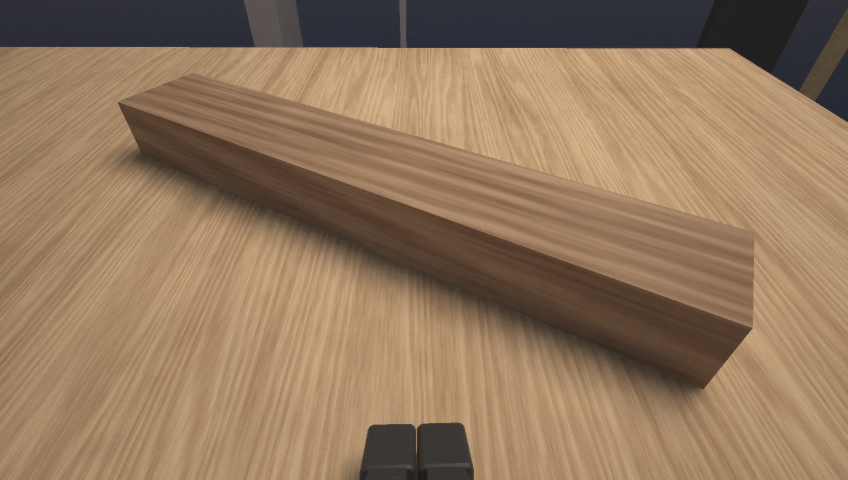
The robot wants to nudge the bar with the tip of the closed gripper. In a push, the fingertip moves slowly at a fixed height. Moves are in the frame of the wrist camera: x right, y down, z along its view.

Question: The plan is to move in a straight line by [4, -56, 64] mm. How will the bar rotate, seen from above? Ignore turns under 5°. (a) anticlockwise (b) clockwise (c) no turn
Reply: a

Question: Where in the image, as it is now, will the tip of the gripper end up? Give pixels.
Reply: [430, 206]

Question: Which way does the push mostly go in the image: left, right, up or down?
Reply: up

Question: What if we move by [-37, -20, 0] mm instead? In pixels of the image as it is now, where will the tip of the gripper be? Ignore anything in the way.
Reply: [246, 353]

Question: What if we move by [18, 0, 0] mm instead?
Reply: [497, 445]
